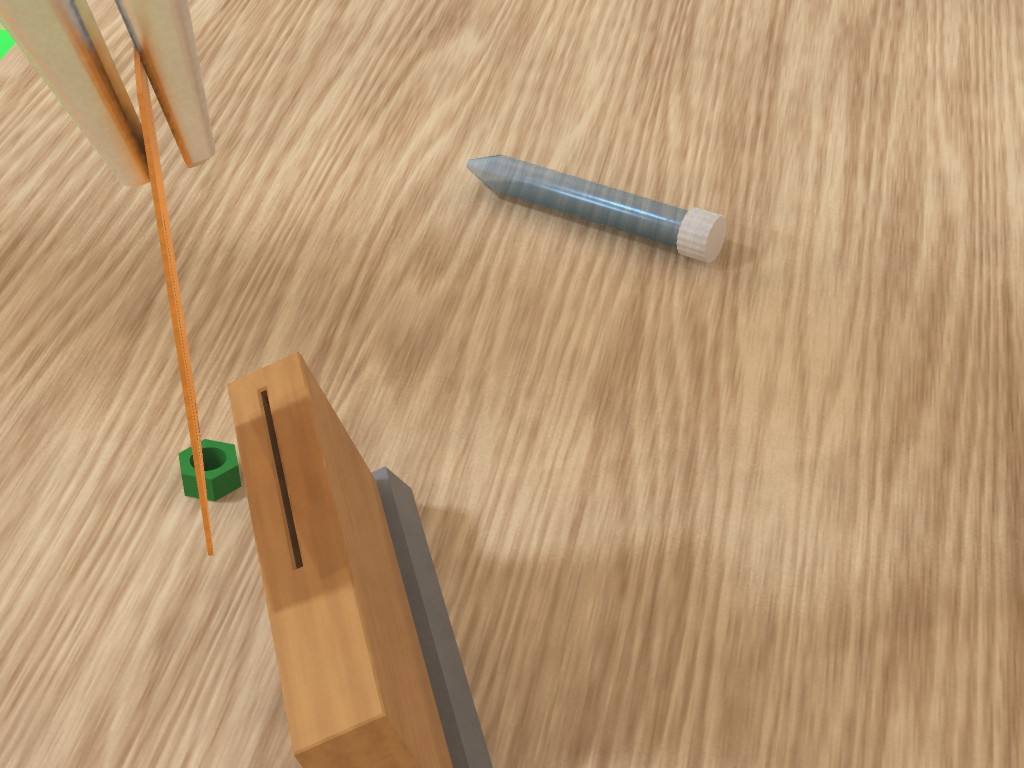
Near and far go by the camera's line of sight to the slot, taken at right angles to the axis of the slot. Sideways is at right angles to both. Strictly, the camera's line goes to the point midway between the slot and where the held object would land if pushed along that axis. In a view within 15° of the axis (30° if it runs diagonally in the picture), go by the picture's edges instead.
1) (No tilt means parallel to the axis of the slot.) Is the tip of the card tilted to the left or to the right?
The tip is tilted to the left.
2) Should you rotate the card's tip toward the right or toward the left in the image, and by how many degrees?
Toward the right, 21°
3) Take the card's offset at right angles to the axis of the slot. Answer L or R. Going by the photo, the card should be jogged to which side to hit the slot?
R
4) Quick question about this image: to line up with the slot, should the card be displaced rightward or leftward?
It should be displaced rightward.
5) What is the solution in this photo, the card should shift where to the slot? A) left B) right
B
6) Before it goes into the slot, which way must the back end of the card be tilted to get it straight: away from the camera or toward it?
The back end must be tilted 2° toward the camera.
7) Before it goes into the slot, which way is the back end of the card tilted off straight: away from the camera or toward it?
The back end is tilted 2° away from the camera.
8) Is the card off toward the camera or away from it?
toward
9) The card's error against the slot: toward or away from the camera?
Toward
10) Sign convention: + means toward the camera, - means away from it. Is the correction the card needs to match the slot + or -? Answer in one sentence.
The correction is -.
